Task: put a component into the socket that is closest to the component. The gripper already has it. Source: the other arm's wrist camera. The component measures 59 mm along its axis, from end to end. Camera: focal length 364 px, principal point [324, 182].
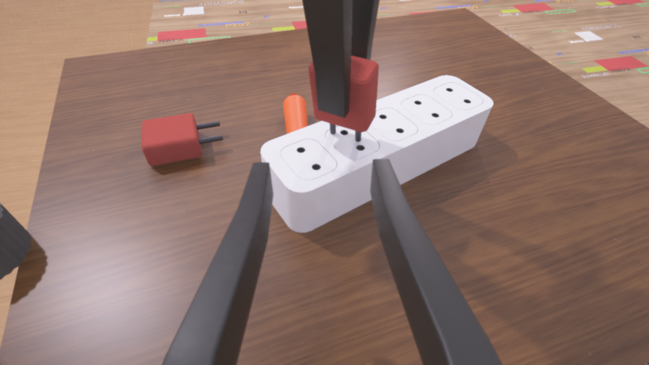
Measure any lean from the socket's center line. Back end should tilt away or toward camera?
away
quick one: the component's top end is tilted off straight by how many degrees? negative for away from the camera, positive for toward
+8°
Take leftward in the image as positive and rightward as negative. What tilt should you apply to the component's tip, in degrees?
5°
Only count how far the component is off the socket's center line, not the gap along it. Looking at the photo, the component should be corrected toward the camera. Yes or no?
Yes
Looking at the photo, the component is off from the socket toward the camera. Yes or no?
No
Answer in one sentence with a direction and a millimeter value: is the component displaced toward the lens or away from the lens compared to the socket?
It is displaced 2.2 mm away from the lens.
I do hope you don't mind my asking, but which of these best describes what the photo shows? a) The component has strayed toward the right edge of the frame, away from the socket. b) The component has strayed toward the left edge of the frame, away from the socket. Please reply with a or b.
b
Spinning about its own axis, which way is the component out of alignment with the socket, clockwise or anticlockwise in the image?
It's out anticlockwise.
